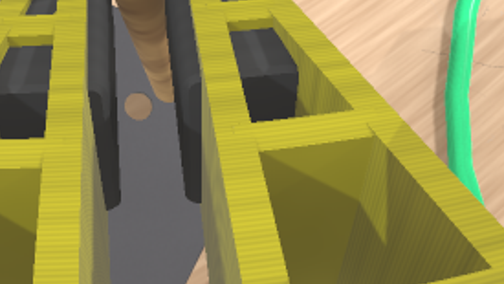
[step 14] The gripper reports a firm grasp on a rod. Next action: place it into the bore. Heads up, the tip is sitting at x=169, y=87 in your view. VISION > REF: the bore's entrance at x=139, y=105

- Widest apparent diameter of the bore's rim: 29 px
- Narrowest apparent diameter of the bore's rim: 28 px
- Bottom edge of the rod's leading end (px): x=169, y=102
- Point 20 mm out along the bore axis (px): x=153, y=95

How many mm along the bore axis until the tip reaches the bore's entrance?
Unclear when looking along the axis: about 18 to 35 mm. A look from the side would help.
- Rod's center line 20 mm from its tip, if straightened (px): x=191, y=70
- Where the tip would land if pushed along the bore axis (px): x=146, y=103
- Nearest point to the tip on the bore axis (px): x=160, y=90

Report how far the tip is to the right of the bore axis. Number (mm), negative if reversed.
1.6

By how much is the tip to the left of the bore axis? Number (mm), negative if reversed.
-1.6

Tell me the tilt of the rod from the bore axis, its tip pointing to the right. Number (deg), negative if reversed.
13.6

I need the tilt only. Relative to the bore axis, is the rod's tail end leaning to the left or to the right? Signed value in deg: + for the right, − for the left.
-13.6

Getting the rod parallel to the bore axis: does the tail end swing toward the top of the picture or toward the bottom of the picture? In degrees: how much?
5.0 degrees down

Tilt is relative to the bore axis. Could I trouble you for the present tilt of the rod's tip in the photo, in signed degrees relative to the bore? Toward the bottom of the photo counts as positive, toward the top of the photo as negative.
+5.0°

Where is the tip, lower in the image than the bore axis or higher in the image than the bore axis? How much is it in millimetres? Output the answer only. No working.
0.6 mm higher
